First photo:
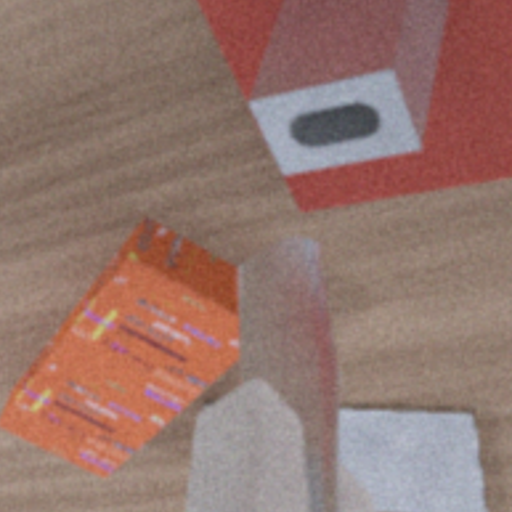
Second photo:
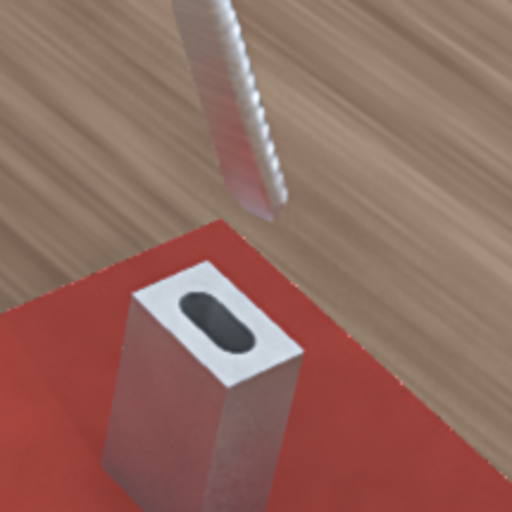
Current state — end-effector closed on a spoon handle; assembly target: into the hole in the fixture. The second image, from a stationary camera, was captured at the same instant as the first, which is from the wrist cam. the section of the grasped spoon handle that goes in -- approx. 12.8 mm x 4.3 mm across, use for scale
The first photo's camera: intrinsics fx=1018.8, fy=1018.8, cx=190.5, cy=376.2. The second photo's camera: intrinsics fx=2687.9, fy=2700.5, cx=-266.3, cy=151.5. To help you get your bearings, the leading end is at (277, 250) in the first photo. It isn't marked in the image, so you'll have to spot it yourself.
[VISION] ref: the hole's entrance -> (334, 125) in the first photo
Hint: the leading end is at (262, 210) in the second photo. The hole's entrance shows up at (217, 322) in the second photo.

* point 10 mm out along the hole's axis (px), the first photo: (323, 166)
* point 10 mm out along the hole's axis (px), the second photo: (226, 277)
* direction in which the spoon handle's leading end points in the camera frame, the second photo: [0.33, 0.81, 0.48]
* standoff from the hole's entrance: 27.6 mm
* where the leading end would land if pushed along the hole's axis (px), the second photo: (235, 337)
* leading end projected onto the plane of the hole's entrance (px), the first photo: (311, 132)

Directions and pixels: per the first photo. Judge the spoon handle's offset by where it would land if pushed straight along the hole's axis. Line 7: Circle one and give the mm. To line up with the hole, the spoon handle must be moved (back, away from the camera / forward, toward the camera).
Forward, toward the camera, 2.5 mm

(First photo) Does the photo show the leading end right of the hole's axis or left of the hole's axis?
left

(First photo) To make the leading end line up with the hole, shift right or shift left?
right

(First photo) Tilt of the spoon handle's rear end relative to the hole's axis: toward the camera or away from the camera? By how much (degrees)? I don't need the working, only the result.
toward, 22°

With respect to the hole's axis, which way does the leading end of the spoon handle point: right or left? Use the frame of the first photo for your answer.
left

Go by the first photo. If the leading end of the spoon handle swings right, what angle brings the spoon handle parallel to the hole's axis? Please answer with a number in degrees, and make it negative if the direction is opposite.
10

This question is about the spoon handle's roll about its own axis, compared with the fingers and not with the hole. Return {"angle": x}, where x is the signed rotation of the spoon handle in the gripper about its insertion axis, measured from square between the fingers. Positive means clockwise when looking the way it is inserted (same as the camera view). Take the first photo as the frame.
{"angle": 15}

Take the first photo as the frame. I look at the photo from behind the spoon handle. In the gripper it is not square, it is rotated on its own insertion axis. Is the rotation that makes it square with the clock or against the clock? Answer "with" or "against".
against

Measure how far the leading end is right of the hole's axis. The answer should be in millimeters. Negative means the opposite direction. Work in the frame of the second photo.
3.3

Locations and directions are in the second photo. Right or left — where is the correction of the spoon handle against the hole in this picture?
Left

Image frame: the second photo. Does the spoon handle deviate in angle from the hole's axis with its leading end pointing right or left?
right
